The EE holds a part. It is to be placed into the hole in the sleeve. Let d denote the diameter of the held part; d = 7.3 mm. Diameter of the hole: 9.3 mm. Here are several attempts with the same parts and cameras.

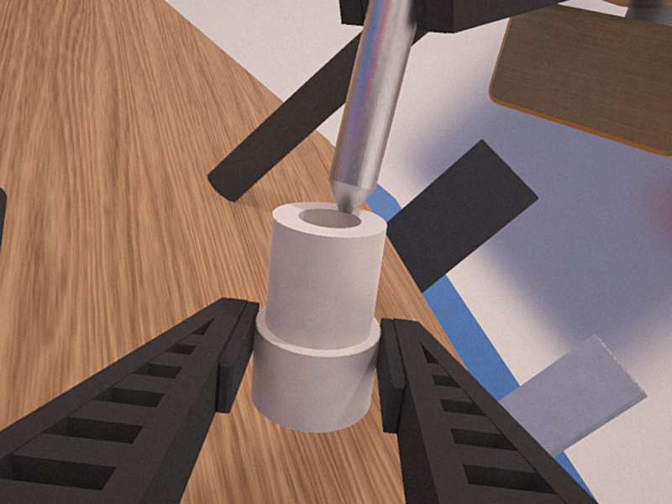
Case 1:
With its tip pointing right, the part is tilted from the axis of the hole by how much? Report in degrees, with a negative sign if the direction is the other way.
-7

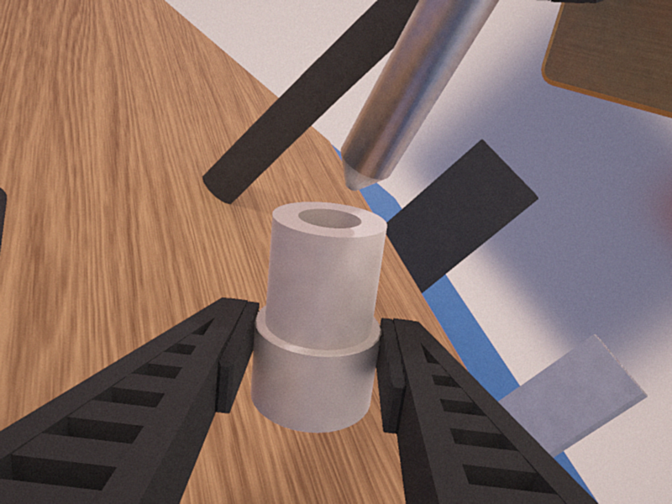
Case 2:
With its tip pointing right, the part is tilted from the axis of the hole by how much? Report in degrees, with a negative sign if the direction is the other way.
-19

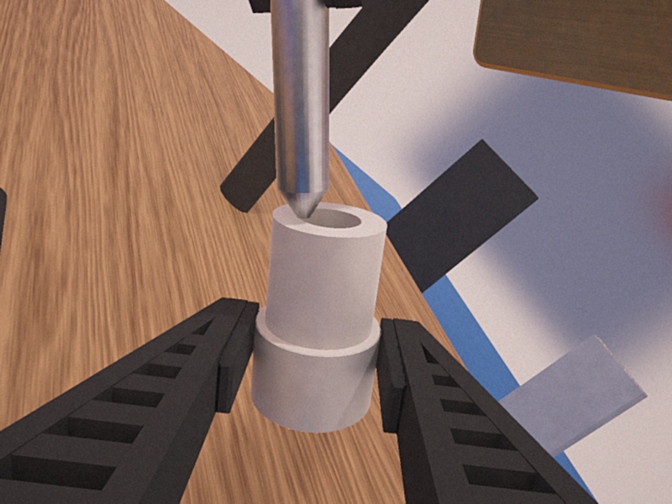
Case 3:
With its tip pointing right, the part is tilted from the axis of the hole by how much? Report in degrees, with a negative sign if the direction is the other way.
6

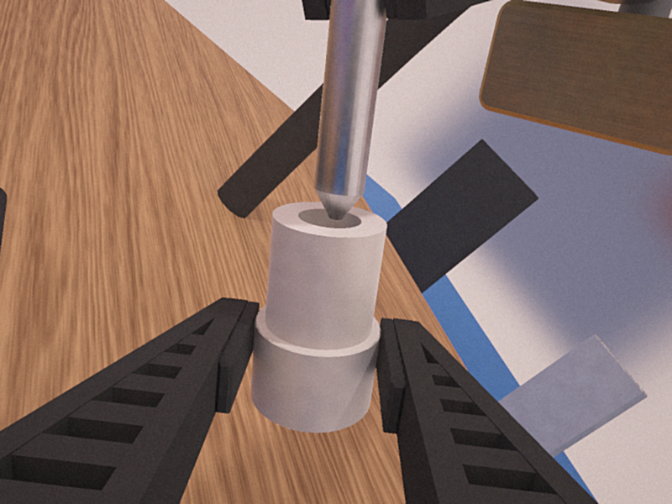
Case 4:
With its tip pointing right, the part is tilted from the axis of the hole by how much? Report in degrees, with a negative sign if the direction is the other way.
0

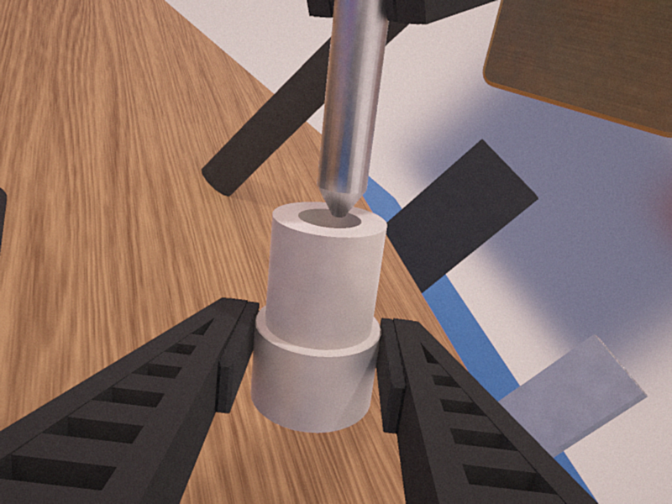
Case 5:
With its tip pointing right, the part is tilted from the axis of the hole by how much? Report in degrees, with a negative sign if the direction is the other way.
0

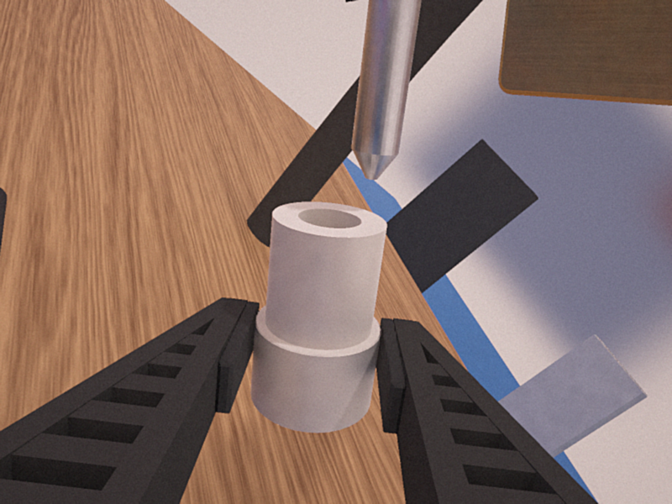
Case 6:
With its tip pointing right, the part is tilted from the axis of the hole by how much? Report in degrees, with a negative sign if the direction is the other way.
0

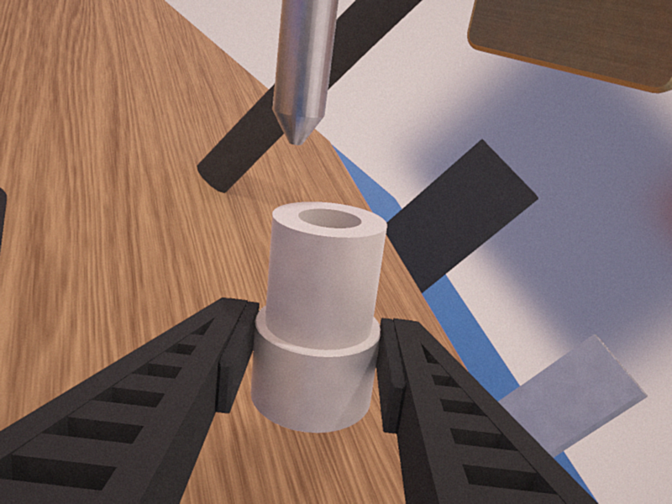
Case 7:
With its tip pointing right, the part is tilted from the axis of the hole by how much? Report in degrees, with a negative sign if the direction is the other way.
-1

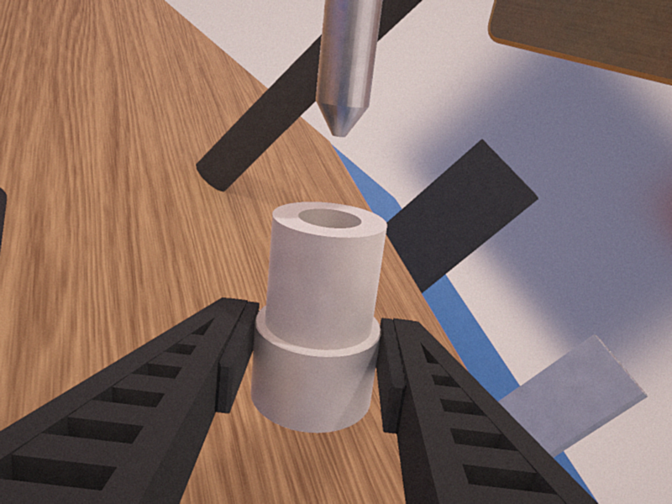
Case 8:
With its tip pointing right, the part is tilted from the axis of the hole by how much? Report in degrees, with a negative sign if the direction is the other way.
0
